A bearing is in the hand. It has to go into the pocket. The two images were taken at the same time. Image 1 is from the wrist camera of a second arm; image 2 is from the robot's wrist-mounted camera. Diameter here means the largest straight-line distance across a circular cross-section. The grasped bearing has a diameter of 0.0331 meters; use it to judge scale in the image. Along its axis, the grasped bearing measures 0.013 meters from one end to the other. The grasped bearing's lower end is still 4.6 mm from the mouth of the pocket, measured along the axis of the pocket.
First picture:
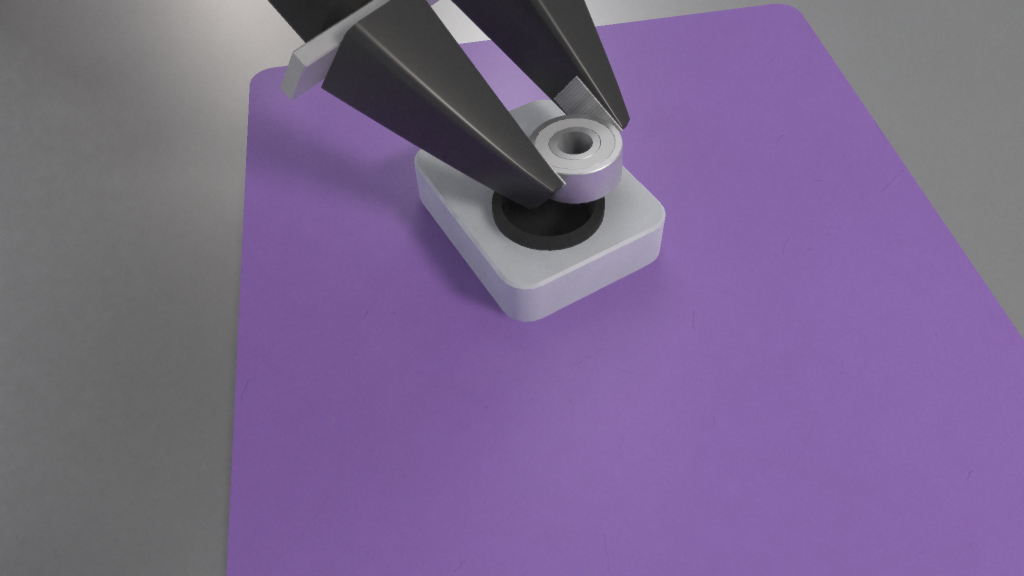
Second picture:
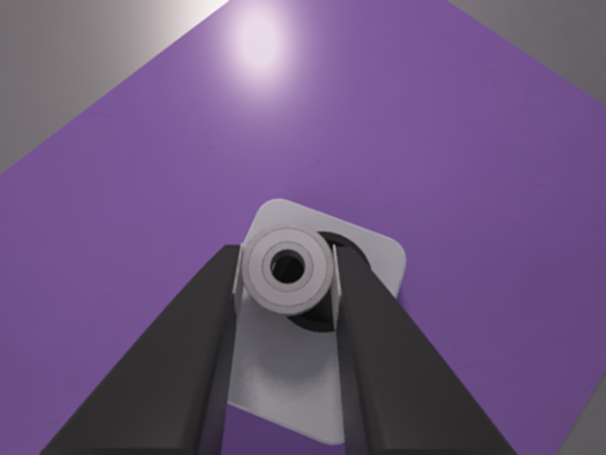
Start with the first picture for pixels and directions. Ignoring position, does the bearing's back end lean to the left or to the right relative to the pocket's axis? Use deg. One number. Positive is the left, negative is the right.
3
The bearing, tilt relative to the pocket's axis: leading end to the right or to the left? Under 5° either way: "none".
none
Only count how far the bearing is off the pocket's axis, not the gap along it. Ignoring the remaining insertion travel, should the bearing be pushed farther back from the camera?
No.
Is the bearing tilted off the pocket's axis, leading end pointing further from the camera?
no
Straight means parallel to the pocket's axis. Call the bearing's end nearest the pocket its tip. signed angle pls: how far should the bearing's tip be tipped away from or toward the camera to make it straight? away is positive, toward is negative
+3°
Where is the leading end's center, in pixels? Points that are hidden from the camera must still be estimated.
(575, 171)
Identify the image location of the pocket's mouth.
(548, 201)
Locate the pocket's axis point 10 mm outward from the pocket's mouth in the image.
(548, 180)
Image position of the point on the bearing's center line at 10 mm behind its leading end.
(574, 150)
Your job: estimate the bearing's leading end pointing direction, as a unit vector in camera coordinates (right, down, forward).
[0.08, 0.66, 0.75]
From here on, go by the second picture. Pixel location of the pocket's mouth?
(322, 279)
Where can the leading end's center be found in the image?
(287, 272)
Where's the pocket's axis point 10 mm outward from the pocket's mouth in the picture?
(325, 273)
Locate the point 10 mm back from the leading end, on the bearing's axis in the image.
(287, 267)
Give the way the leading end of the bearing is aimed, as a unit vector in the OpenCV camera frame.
[-0.03, 0.26, 0.97]
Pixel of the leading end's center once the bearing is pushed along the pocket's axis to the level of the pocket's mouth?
(287, 274)
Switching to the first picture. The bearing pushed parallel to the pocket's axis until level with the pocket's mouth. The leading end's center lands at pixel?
(575, 181)
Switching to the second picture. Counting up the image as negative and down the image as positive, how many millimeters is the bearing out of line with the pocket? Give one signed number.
-1.8 mm
